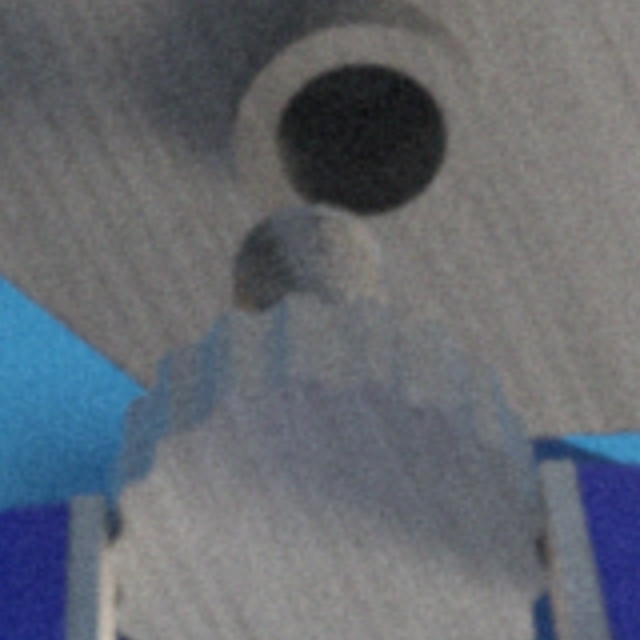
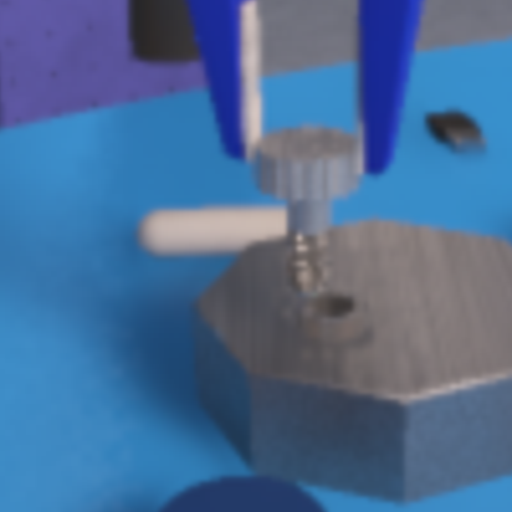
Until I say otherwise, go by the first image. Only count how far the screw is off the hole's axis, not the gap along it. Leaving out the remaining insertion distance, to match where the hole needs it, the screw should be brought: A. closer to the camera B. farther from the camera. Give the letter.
A
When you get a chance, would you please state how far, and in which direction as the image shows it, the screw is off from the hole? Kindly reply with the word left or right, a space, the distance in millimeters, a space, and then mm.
left 4.4 mm
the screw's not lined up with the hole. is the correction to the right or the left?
to the right
